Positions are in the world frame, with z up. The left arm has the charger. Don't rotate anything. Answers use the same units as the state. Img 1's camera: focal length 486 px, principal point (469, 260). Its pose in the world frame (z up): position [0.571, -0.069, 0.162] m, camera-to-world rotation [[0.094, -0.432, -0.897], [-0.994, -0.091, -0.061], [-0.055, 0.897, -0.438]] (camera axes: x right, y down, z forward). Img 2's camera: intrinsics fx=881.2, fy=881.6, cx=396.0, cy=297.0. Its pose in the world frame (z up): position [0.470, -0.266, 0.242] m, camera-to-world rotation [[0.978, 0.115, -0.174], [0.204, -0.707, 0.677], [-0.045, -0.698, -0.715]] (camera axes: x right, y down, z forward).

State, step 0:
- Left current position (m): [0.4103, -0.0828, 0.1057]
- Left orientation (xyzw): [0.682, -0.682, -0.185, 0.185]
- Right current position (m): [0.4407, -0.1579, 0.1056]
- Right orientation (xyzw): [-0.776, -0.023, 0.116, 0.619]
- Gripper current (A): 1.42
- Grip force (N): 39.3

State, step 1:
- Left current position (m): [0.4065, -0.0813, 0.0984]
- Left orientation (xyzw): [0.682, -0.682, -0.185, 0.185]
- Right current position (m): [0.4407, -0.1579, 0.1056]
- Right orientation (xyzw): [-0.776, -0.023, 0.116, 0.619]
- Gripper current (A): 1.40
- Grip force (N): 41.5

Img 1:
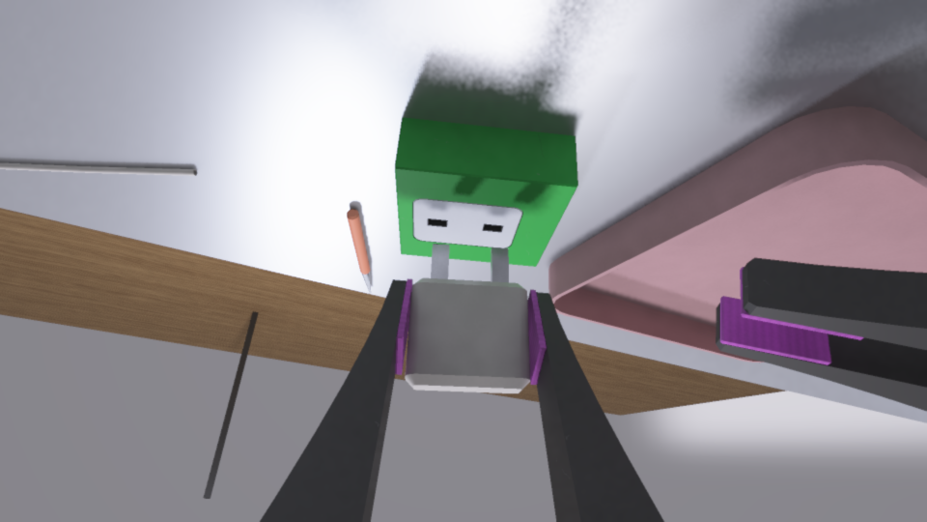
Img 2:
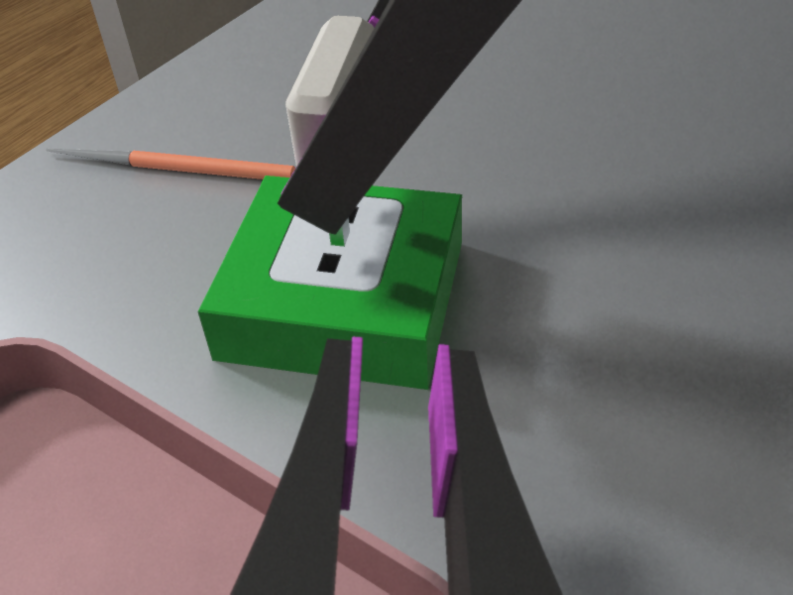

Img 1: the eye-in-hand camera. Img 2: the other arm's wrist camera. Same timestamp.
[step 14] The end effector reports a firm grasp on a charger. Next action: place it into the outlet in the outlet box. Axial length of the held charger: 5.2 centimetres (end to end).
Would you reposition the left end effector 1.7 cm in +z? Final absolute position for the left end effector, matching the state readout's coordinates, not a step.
[0.4065, -0.0813, 0.1154]

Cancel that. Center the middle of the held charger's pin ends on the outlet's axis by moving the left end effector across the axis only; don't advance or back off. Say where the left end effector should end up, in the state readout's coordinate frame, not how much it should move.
[0.4014, -0.0791, 0.0984]

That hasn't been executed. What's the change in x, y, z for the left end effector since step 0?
[-0.0038, 0.0015, -0.0073]

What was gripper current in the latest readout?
1.40 A
